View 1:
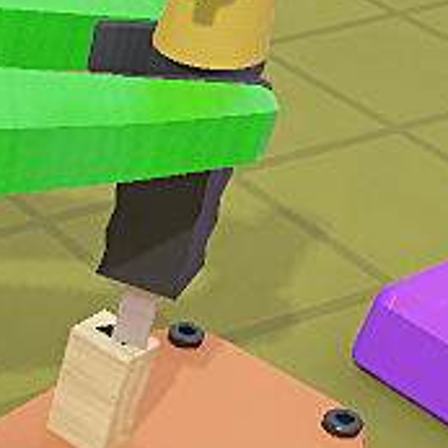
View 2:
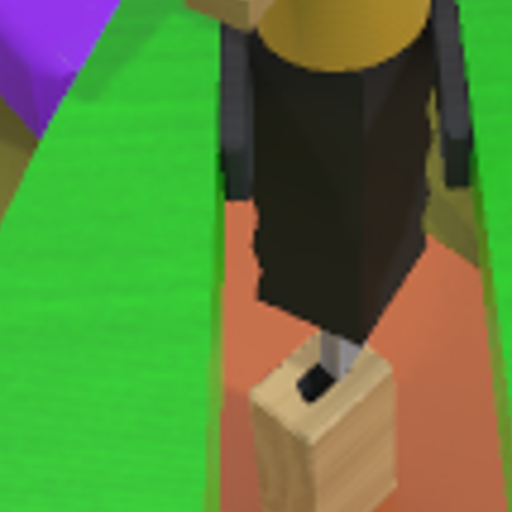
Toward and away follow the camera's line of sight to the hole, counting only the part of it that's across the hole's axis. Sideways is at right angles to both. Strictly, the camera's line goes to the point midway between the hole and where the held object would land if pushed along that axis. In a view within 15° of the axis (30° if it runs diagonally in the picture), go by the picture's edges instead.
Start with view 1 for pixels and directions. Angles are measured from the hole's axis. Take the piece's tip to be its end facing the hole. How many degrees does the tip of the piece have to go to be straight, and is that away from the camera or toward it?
2°, toward the camera
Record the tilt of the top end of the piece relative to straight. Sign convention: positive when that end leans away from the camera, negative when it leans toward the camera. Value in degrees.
-2°
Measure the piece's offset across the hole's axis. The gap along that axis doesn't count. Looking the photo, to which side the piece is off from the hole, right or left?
Right
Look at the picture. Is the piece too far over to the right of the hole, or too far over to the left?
right
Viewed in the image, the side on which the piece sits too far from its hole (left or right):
Right
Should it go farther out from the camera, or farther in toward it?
Farther out from the camera, 1.3 mm.
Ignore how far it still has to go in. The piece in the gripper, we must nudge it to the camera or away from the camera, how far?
Away from the camera, 1.3 mm.
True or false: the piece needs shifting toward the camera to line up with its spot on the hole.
False
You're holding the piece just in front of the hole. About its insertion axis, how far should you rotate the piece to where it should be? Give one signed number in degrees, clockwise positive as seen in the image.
+15°
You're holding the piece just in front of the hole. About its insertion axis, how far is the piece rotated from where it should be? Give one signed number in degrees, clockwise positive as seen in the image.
-15°
